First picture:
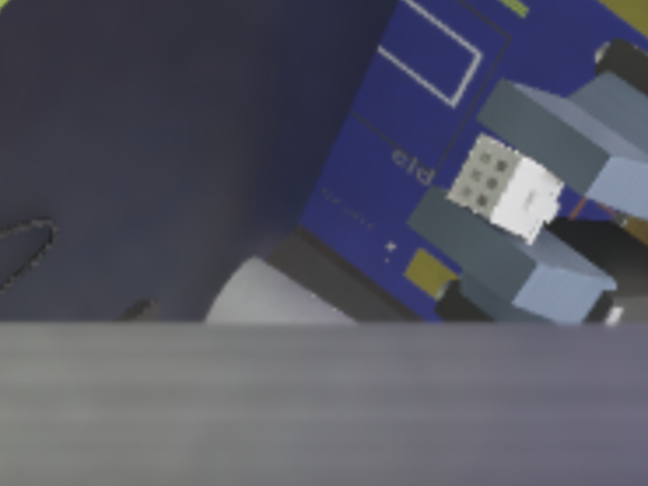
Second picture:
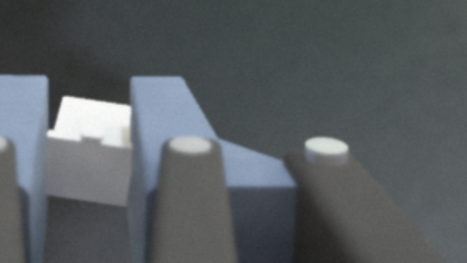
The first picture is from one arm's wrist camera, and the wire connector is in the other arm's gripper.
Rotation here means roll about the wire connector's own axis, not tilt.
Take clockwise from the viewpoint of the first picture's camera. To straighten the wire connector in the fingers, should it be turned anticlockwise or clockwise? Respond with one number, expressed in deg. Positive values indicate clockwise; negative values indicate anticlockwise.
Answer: 7
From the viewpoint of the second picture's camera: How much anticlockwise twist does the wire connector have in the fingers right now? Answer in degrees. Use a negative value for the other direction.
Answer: -7
